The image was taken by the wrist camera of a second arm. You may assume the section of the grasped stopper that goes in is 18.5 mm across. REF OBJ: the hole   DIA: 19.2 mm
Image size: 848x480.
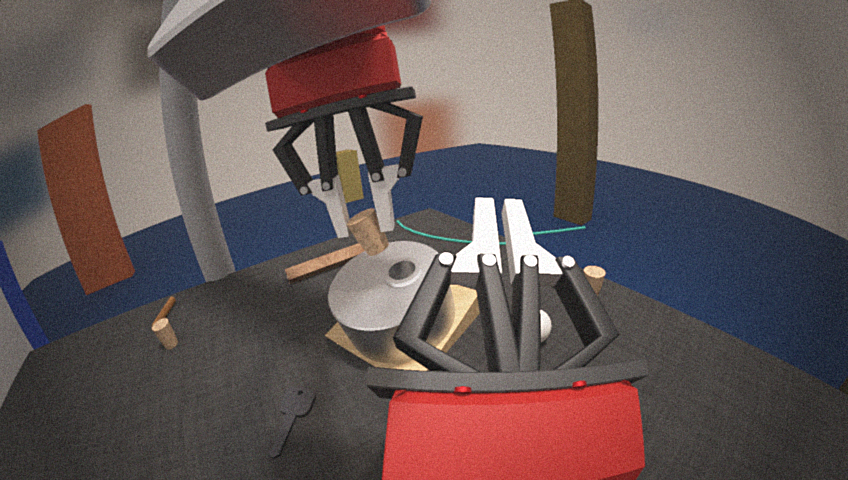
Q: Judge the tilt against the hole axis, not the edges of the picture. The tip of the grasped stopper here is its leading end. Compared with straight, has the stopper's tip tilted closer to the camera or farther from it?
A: Closer to the camera.

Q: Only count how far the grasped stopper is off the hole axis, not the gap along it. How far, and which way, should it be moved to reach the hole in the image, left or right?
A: 10 mm right

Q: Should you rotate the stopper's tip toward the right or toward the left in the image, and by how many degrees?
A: Toward the left, 8°
